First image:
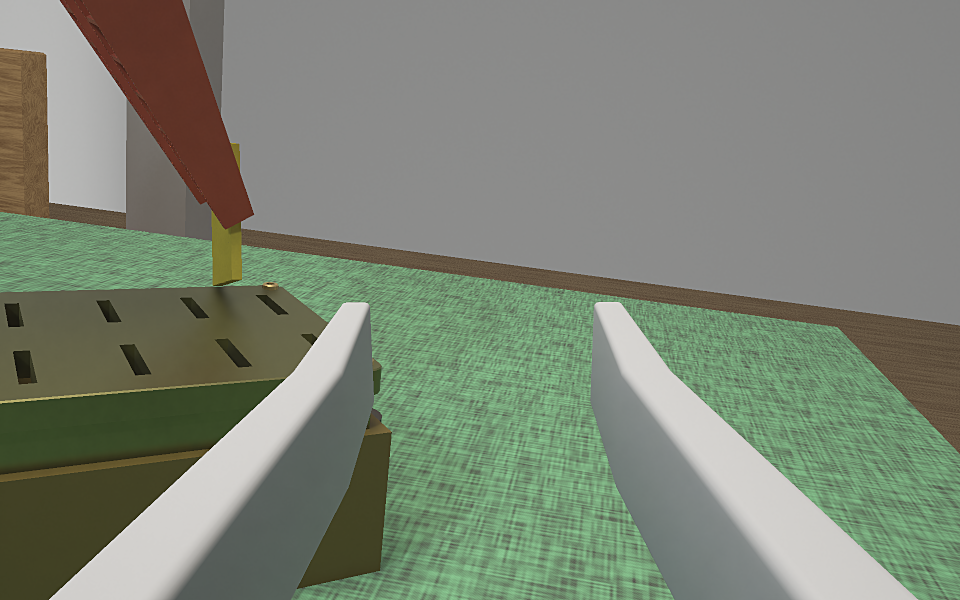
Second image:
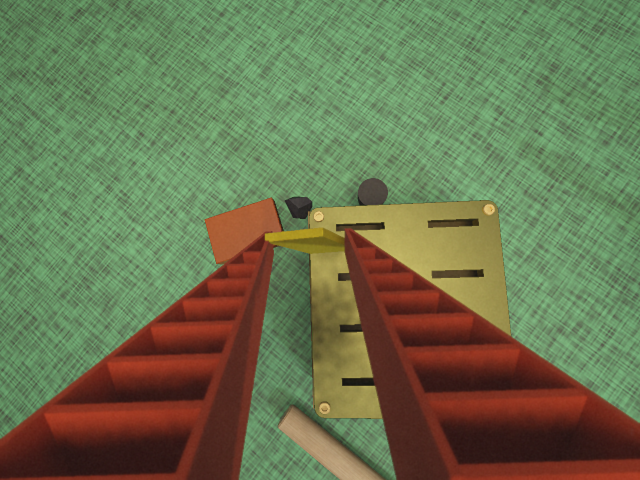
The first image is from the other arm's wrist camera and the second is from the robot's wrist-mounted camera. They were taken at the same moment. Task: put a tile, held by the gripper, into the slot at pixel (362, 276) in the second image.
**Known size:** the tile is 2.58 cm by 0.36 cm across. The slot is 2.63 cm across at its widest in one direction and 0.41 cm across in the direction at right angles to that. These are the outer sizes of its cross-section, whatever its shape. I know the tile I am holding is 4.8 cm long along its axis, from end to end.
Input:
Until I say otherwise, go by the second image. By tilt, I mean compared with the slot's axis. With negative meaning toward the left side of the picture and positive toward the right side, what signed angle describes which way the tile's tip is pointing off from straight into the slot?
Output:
+19°
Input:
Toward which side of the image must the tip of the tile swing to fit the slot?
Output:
Left
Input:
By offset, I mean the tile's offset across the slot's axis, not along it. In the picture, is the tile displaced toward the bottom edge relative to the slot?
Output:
No
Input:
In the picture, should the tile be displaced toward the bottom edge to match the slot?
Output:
Yes
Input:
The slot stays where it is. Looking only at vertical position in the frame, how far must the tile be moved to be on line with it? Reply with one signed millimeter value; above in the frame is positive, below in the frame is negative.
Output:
-14 mm
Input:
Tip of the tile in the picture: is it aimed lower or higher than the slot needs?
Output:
lower
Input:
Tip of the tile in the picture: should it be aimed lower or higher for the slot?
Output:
higher
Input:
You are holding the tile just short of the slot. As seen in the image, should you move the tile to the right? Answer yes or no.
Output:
Yes
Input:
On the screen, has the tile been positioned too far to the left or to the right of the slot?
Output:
It has been positioned too far to the left.
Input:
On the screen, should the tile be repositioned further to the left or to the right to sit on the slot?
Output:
It should be repositioned further to the right.
